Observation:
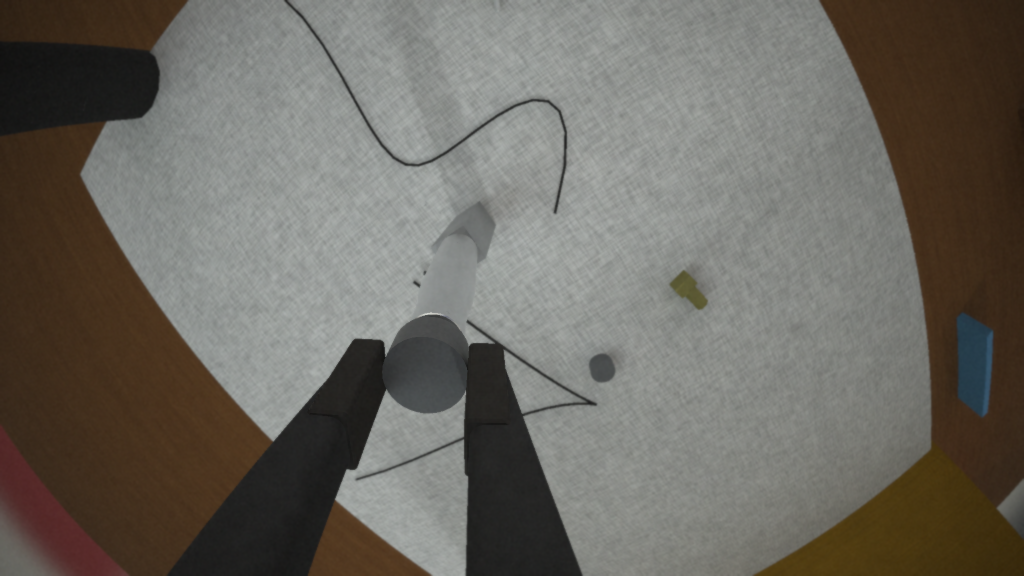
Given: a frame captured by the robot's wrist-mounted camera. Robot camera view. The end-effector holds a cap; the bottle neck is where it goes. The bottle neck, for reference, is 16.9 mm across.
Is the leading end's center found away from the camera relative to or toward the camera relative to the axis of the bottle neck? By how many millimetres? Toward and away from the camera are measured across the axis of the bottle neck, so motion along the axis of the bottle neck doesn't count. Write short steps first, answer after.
Leading end at (430, 352), bottle neck at (433, 341)
Gap along the axis ≈ 7.6 mm
Pushed straight on, it lands at (433, 341)
Its miss has a component of 0.5 px toward the camera
Scale that way ≈ 3.3 px/mm
Offset = 0.5 / 3.3 = 0.2 mm
Answer: toward, 0.2 mm

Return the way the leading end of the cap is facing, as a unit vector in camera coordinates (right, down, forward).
[-0.06, -0.28, 0.96]

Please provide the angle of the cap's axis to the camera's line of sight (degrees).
26°

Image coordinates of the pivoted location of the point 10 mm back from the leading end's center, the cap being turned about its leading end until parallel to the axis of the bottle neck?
(426, 370)
